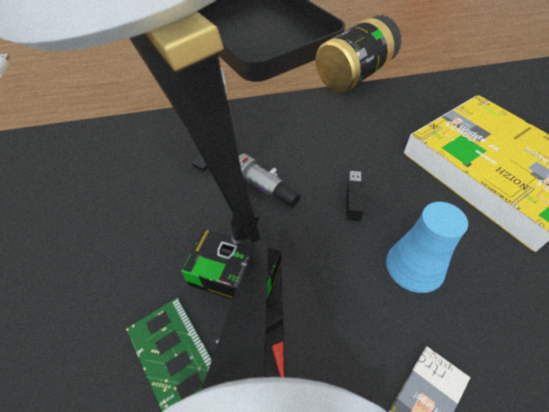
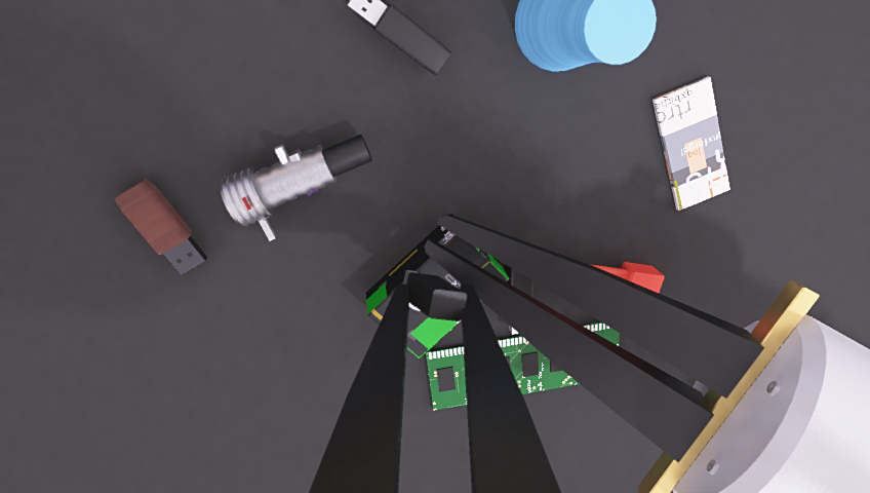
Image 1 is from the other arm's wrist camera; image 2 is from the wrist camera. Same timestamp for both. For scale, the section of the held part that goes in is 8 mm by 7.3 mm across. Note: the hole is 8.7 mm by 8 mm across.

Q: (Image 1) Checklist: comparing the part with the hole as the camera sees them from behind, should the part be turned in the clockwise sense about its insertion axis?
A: Yes
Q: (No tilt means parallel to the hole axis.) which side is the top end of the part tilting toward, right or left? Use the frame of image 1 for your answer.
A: right
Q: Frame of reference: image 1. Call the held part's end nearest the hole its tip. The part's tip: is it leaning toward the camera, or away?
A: away
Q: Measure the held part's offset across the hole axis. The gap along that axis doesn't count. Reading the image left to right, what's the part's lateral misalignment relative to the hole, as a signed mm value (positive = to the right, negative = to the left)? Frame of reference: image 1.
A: +8.5 mm
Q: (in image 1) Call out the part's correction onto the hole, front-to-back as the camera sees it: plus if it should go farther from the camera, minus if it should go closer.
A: -5.3 mm
